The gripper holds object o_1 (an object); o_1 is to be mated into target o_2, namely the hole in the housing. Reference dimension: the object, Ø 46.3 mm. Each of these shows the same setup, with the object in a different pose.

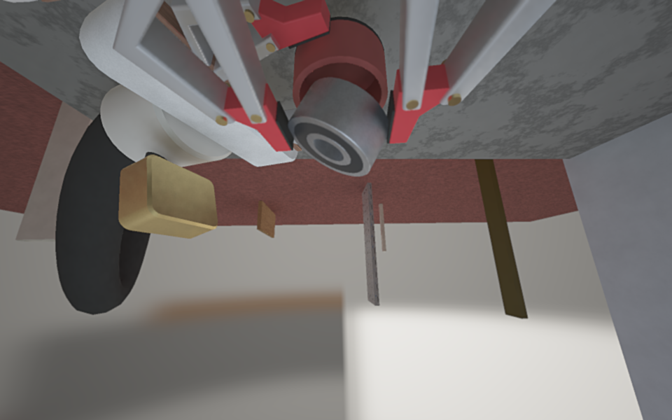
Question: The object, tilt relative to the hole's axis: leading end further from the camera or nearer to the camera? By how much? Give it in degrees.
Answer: nearer, 2.6 deg
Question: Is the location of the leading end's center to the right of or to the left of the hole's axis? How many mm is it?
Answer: right, 4.3 mm
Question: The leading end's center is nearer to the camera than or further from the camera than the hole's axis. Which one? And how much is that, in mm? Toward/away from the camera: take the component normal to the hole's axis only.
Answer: nearer, 7.4 mm
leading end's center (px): [348, 116]
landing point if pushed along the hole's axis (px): [347, 89]

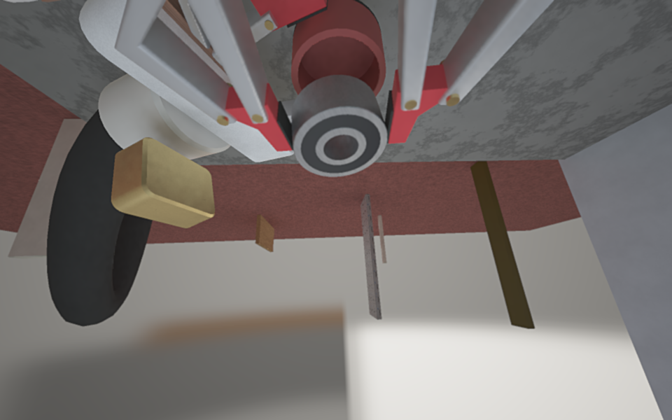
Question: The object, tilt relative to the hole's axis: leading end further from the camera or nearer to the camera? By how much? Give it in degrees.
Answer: further, 8.3 deg
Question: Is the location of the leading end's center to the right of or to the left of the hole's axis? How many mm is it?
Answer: left, 2.8 mm
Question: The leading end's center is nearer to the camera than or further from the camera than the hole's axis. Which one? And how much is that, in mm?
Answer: further, 0.1 mm
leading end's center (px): [335, 118]
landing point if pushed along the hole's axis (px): [333, 80]

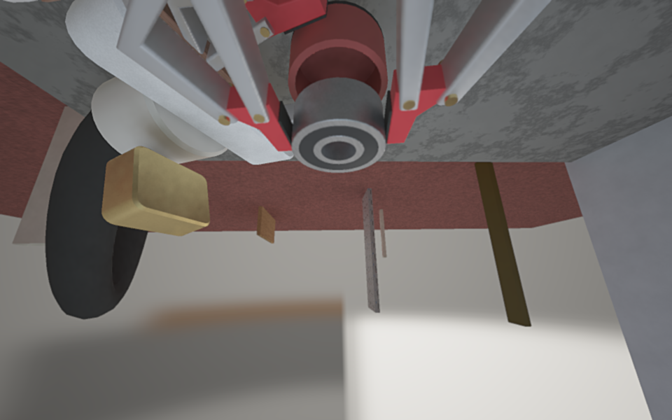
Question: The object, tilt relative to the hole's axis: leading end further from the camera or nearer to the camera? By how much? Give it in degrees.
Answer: 0.0 deg
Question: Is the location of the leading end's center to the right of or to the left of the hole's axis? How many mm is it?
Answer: 0.0 mm
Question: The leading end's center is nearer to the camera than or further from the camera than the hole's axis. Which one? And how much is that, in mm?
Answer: 0.0 mm
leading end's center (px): [338, 115]
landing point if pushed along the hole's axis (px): [337, 89]

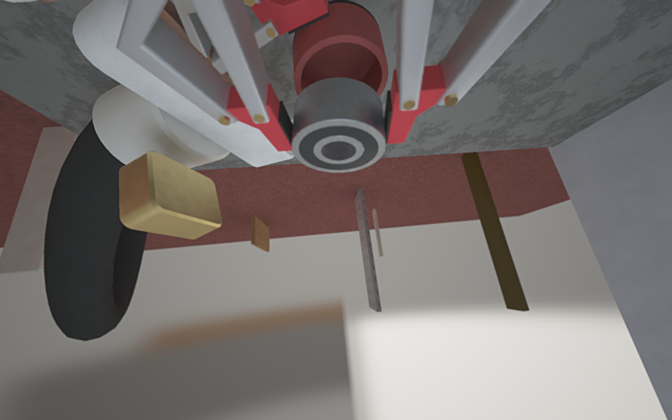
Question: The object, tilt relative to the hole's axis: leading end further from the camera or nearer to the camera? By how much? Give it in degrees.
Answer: nearer, 0.3 deg
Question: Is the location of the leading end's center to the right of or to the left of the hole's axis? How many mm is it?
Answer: left, 3.7 mm
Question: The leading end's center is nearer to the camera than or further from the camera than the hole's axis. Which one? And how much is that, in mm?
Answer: nearer, 4.0 mm
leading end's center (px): [338, 115]
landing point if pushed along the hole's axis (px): [334, 79]

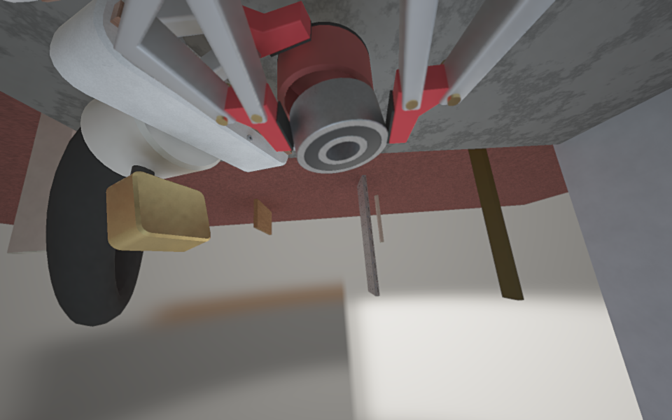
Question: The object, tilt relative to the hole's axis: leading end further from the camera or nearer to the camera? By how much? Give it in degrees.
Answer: further, 1.5 deg
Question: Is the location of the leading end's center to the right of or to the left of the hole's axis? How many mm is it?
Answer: right, 3.6 mm
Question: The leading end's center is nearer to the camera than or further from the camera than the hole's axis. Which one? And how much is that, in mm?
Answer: nearer, 6.4 mm
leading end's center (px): [333, 115]
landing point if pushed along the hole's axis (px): [332, 97]

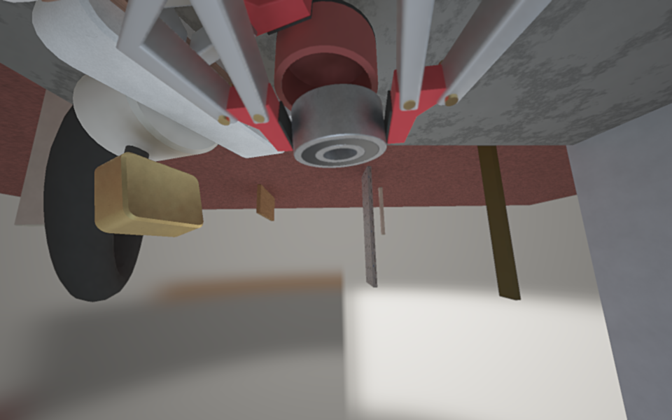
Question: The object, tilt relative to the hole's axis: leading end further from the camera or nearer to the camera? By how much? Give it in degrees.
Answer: nearer, 6.2 deg
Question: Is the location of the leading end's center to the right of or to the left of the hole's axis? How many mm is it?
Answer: right, 5.2 mm
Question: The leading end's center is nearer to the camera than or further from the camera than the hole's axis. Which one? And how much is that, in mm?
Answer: nearer, 0.7 mm
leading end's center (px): [336, 113]
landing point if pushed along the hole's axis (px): [336, 91]

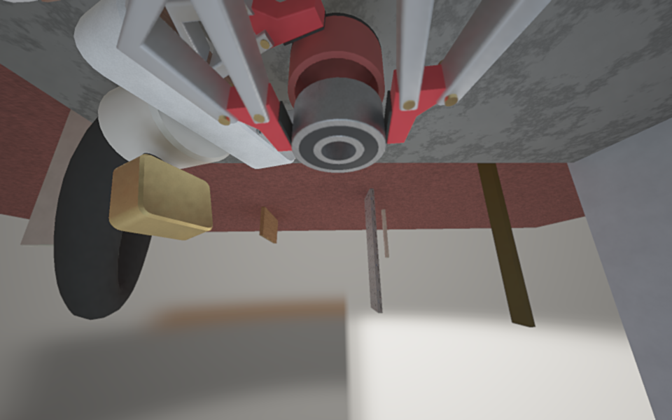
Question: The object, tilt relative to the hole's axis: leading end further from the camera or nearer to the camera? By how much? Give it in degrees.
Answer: 0.0 deg
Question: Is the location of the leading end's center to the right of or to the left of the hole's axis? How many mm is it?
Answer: right, 0.9 mm
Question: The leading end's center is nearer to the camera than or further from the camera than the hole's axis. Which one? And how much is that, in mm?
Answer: nearer, 3.8 mm
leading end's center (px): [338, 115]
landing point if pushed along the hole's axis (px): [337, 92]

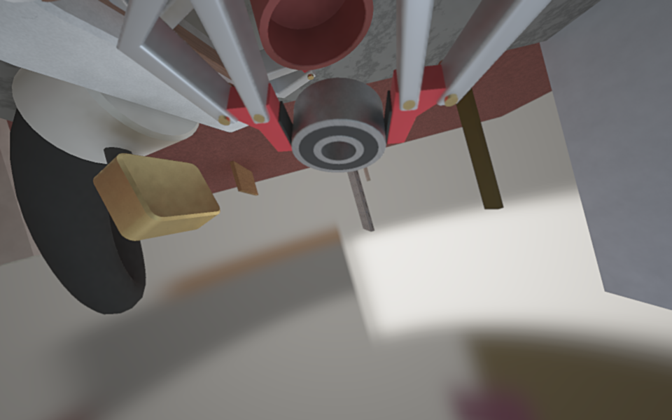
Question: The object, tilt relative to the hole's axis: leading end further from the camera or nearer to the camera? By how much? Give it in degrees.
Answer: further, 19.5 deg
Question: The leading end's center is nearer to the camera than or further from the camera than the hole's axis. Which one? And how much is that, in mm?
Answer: further, 12.2 mm
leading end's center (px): [338, 115]
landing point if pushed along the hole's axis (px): [320, 50]
